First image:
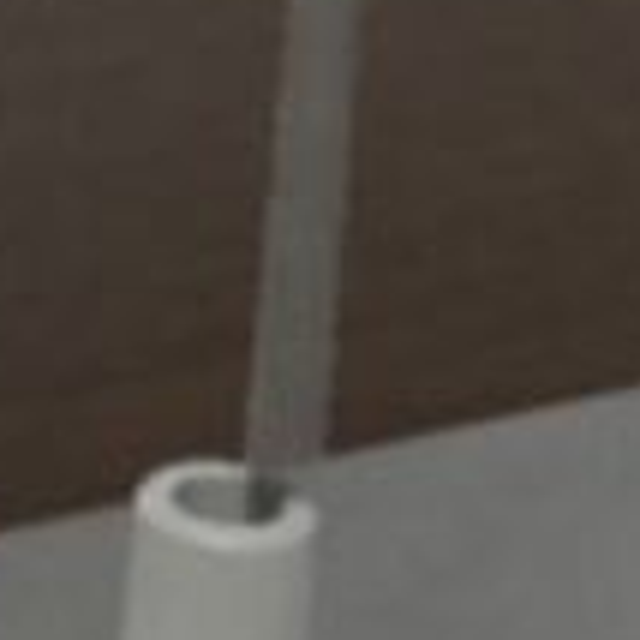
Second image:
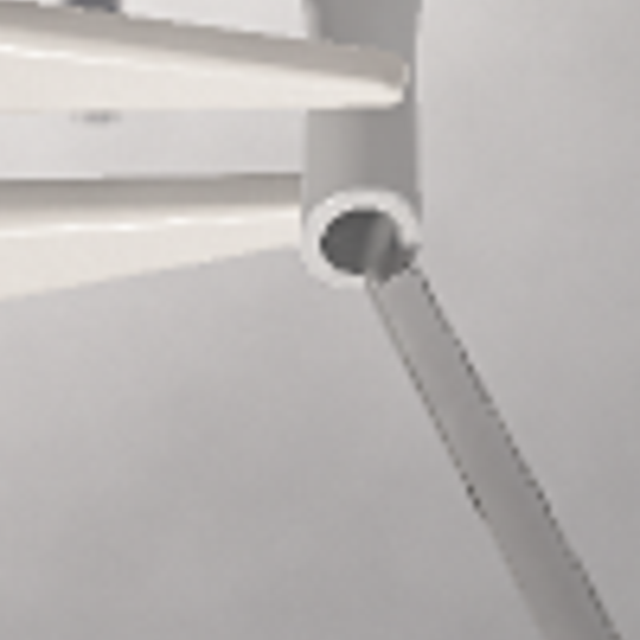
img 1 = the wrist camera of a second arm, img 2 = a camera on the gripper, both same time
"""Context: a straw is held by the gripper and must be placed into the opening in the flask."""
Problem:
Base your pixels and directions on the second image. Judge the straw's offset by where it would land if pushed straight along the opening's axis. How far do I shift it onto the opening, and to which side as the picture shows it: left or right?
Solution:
2.8 mm to the left
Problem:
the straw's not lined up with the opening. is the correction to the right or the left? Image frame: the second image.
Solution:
to the left
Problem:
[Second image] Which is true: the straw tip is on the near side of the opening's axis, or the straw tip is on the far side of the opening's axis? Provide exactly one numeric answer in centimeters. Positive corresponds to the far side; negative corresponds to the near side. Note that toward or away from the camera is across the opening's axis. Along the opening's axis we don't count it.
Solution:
0.34
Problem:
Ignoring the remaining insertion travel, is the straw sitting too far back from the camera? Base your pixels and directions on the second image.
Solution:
Yes.
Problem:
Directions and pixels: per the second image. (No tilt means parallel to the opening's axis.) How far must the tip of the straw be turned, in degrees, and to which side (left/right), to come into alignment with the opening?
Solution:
17.1 degrees, right
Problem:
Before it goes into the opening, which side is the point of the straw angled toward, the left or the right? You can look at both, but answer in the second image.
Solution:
It's angled toward the left.
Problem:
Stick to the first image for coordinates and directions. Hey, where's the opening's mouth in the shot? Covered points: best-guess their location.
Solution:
(227, 500)
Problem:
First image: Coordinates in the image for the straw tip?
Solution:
(281, 475)
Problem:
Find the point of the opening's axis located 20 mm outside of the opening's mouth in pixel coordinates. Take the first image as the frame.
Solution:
(256, 172)
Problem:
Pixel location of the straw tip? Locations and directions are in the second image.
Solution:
(389, 272)
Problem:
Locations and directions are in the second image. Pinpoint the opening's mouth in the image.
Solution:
(361, 241)
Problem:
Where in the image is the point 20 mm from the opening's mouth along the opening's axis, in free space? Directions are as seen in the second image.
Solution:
(359, 378)
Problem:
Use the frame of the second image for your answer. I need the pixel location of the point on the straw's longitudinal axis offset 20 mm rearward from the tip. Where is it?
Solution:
(454, 397)
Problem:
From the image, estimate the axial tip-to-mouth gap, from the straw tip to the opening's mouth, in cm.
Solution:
0.10
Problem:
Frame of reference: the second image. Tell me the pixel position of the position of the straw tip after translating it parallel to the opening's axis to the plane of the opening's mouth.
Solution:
(389, 266)
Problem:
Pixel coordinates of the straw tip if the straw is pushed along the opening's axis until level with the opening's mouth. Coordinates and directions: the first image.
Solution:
(280, 491)
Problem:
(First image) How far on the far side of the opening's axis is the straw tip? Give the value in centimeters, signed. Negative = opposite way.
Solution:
0.26
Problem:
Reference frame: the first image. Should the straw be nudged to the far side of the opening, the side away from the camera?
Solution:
No
